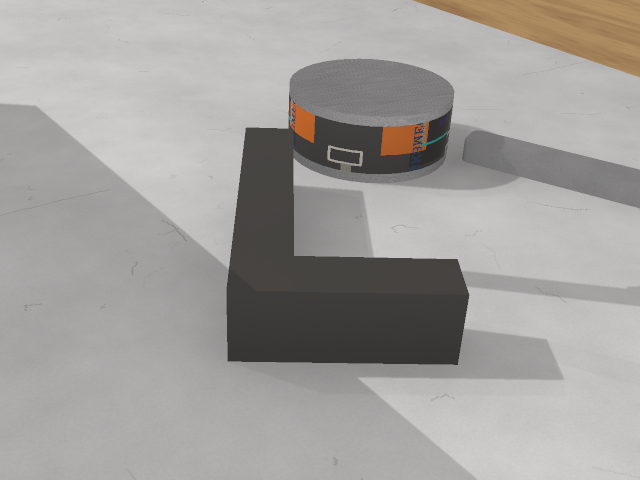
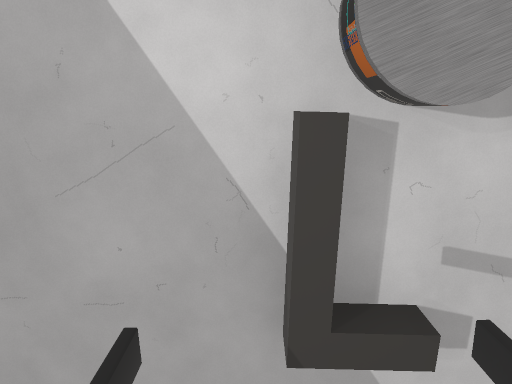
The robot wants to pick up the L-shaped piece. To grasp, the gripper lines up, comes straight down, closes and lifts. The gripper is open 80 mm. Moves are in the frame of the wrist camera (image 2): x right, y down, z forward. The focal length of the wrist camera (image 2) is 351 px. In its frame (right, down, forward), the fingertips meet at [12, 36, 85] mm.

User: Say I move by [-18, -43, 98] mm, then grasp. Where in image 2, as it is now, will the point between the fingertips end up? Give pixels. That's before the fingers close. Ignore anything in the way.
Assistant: [244, 177]

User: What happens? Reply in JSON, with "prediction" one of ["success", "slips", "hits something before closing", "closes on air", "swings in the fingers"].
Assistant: {"prediction": "hits something before closing"}

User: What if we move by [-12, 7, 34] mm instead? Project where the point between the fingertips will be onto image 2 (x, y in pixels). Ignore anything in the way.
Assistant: [256, 317]

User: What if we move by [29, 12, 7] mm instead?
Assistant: [413, 372]
